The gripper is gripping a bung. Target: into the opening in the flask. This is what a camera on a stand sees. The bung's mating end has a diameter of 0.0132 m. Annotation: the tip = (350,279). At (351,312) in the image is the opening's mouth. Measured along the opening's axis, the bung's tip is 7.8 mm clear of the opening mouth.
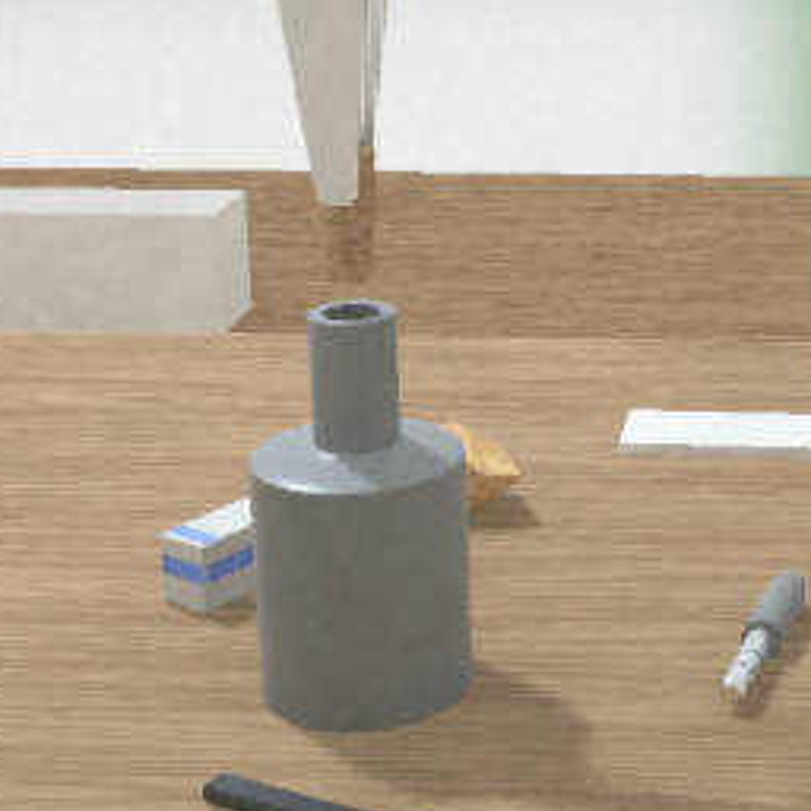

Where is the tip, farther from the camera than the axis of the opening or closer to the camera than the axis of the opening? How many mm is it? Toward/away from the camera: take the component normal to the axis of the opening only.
Hard to tell from this view: somewhere between 8.0 mm closer and 3.0 mm farther. A closer look or another angle would help.
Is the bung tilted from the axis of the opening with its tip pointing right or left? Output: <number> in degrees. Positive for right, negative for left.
0
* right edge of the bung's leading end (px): (372,277)
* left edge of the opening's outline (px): (321,313)
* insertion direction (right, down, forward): [0.00, 0.97, 0.23]
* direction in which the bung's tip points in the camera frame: [0.01, 0.98, 0.18]
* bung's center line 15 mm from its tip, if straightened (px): (347,216)
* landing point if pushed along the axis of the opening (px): (352,311)
